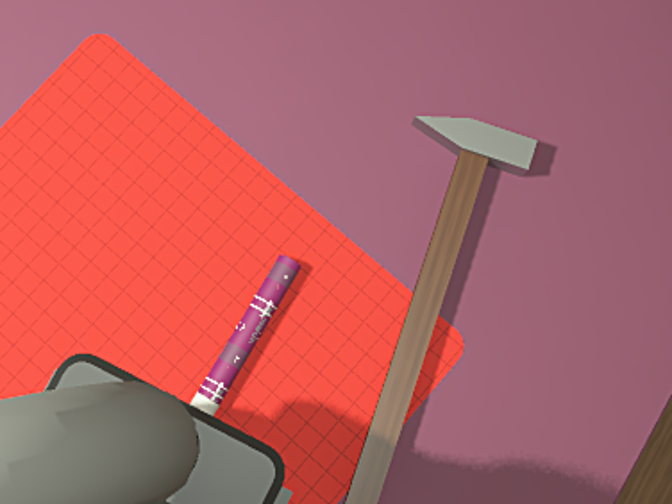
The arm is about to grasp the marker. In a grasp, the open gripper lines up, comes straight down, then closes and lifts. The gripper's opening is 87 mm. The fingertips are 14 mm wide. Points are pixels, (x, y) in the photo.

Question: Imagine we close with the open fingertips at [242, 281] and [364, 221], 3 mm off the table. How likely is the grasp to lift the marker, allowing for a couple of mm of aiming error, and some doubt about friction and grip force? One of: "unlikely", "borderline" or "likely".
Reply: unlikely
